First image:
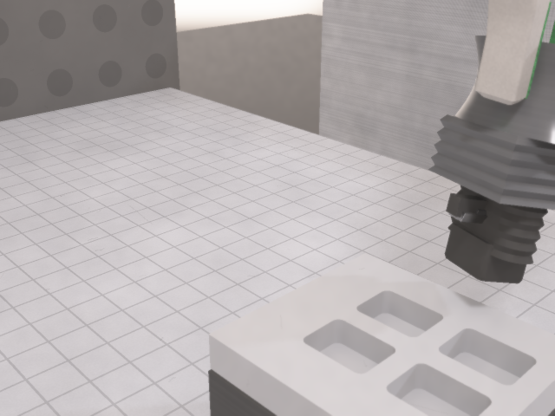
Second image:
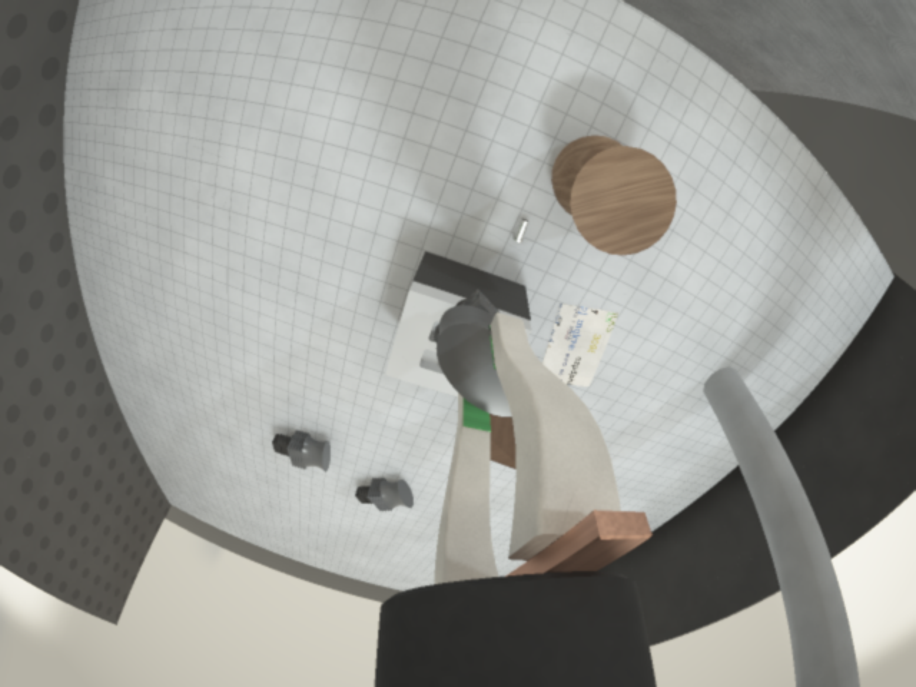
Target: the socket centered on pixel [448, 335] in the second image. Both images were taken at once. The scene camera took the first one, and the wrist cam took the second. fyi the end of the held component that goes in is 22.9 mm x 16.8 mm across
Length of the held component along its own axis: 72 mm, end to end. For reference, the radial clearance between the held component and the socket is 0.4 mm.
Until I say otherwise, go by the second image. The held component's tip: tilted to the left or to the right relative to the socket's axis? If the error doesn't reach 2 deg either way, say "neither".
left

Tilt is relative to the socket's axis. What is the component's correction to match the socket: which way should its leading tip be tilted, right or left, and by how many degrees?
Right, 3 degrees

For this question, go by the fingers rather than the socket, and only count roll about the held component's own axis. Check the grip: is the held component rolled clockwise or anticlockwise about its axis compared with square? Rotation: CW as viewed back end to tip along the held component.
clockwise

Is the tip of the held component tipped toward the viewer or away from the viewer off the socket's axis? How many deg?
14 deg away

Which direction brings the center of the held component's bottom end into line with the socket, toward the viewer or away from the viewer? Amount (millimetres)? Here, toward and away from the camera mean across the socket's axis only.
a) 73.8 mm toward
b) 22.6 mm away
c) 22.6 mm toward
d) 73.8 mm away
b

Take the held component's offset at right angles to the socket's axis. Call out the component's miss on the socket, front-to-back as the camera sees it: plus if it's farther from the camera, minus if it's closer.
-22.6 mm

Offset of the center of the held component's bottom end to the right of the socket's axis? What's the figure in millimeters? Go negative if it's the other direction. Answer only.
18.1

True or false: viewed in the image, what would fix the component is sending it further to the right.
False

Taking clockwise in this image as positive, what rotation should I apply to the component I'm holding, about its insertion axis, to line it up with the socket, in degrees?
-28°

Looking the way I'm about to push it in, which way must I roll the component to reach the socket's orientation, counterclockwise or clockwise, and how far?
Counterclockwise, 28°.
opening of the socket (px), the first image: (399, 312)
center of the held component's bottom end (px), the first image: (481, 269)
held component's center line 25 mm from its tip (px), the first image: (501, 196)
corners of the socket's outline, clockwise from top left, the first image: (353, 308), (386, 288), (446, 316), (414, 339)
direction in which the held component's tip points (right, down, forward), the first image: [-0.18, 0.95, 0.24]
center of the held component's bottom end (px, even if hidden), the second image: (478, 319)
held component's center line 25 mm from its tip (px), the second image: (481, 333)
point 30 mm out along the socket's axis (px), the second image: (443, 364)
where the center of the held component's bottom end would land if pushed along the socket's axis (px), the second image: (479, 310)
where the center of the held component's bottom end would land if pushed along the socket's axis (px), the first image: (477, 297)

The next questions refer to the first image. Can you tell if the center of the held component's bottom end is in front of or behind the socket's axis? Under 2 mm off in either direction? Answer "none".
behind

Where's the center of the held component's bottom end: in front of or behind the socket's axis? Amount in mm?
16.3 mm behind

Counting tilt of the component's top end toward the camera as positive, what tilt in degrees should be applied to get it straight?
12°
